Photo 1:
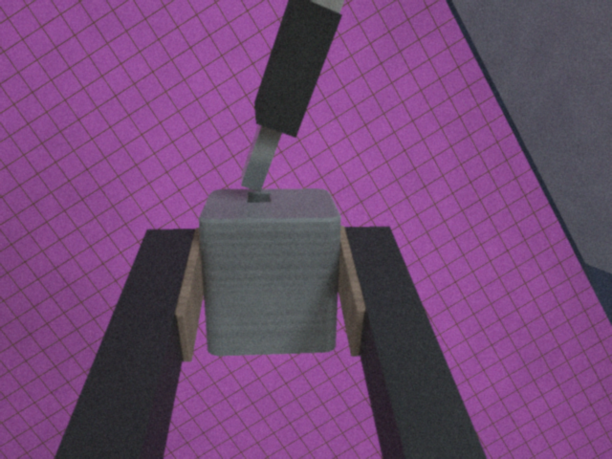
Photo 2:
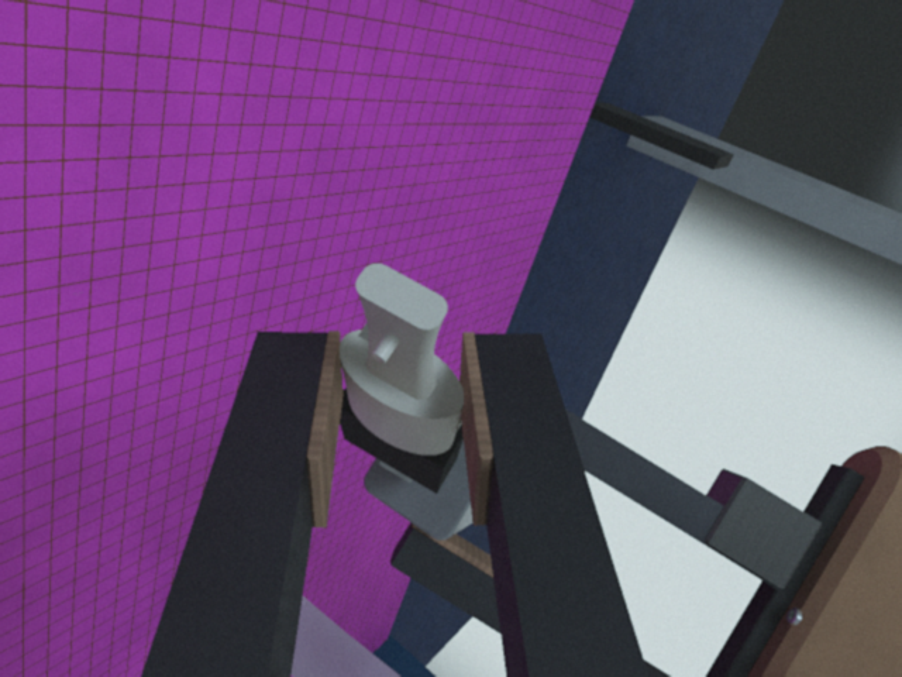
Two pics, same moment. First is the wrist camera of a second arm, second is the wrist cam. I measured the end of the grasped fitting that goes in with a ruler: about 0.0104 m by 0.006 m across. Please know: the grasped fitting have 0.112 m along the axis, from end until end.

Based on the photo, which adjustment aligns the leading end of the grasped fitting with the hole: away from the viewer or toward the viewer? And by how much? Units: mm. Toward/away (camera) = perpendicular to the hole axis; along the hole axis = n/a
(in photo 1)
toward, 1.5 mm

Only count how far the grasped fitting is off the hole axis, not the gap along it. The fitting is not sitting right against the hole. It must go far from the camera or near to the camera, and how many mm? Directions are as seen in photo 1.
Near to the camera, by 1.5 mm.
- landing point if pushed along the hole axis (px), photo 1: (250, 195)
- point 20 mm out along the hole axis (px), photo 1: (257, 128)

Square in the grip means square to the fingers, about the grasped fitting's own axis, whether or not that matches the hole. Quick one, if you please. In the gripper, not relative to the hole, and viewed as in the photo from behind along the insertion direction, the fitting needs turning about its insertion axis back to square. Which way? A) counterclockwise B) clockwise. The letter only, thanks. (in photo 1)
A

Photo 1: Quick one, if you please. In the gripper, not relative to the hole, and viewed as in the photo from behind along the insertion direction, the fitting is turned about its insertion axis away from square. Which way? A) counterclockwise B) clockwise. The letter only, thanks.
B
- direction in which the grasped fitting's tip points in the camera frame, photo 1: [-0.36, 0.86, 0.37]
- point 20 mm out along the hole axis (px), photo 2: (393, 462)
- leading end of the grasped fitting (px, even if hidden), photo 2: (400, 465)
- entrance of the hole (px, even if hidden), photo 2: (412, 461)
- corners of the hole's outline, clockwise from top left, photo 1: (248, 192), (269, 192), (269, 201), (246, 202)

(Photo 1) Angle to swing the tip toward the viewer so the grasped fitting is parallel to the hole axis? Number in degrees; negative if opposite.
+5.9

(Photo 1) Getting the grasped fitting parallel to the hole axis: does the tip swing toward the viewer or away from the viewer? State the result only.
toward
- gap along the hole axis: 3.8 mm
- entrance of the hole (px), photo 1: (258, 196)
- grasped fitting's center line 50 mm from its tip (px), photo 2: (400, 417)
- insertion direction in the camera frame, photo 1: [-0.01, 0.94, 0.33]

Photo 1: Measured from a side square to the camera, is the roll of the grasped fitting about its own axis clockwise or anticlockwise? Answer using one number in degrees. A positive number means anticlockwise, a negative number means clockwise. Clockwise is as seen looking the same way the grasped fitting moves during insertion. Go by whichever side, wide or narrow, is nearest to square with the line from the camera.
+6.9
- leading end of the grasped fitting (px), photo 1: (250, 183)

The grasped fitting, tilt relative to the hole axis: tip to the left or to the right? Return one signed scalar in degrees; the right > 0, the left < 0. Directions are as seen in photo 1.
-19.8

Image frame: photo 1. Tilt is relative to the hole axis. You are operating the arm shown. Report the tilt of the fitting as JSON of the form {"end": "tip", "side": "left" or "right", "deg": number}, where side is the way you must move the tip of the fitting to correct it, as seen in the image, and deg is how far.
{"end": "tip", "side": "right", "deg": 19.8}

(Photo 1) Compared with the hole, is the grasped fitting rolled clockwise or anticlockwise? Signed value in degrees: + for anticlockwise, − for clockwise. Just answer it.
+3.5
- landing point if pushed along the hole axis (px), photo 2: (403, 465)
